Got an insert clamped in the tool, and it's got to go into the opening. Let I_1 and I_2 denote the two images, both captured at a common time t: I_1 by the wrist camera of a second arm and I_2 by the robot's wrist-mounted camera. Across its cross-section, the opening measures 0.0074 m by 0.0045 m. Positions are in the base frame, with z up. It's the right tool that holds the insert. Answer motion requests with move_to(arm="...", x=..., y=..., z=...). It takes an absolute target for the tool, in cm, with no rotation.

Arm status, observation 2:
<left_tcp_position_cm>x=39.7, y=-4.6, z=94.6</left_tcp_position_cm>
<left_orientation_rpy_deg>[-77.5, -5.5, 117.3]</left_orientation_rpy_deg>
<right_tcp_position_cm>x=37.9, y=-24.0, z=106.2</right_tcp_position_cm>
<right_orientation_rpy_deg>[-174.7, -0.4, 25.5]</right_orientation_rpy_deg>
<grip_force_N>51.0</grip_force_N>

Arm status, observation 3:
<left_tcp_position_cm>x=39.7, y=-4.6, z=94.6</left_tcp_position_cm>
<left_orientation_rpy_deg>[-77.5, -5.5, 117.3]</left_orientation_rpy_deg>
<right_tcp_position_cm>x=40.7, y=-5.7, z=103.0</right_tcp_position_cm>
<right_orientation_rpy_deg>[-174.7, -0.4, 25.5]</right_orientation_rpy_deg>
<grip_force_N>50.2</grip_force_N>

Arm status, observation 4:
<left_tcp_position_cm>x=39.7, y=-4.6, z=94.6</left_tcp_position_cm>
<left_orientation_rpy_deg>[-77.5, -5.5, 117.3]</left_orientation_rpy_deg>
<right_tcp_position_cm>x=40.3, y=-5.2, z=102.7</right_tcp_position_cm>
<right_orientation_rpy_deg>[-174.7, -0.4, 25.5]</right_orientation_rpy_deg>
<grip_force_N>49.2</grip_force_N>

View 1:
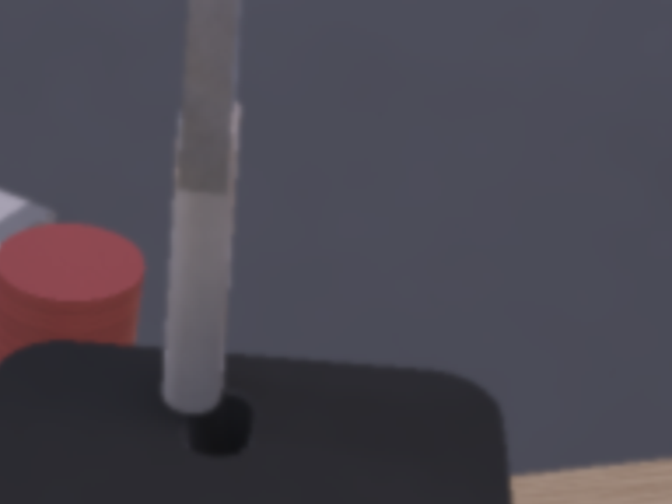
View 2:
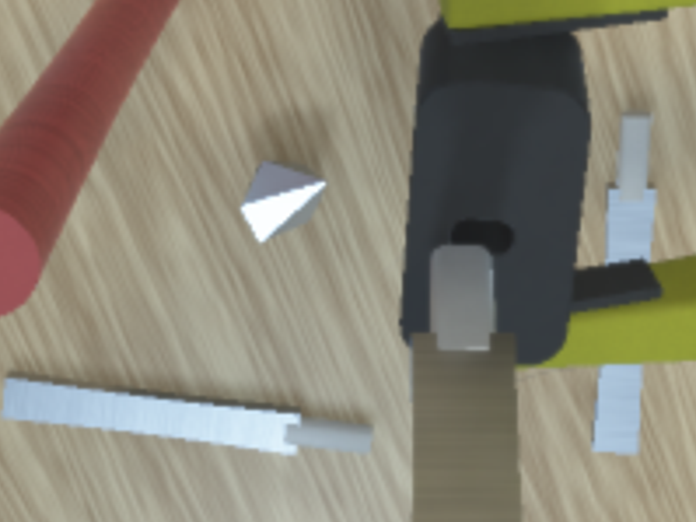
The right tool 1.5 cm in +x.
move_to(arm="right", x=41.8, y=-5.2, z=102.7)
